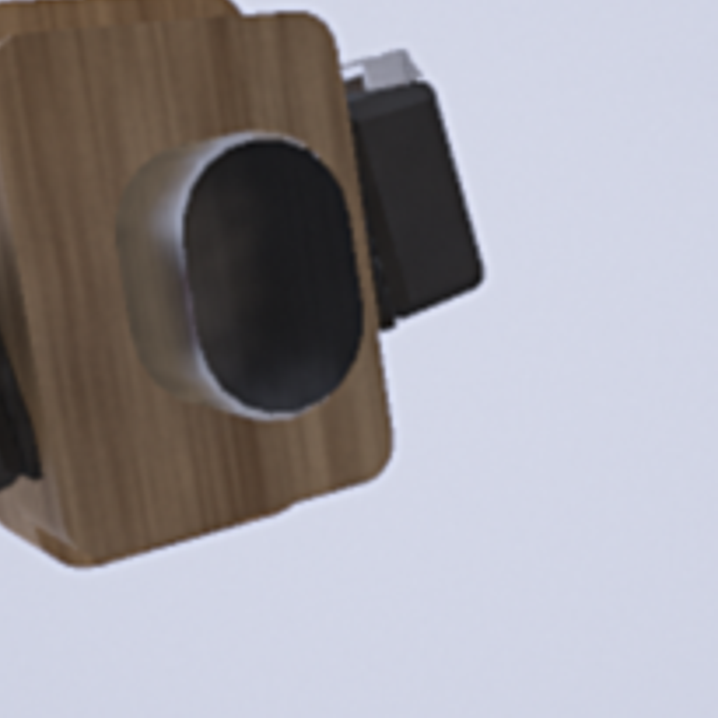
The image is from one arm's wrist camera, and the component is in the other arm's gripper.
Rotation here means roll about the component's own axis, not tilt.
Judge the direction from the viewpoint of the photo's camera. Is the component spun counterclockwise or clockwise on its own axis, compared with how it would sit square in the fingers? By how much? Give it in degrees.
Clockwise, 9.3 deg
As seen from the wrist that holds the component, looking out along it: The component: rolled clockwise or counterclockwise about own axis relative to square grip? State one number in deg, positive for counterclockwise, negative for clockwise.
9.3
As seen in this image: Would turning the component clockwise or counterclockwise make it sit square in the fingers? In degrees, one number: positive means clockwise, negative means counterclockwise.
-9.3
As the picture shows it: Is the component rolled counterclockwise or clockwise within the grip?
Clockwise
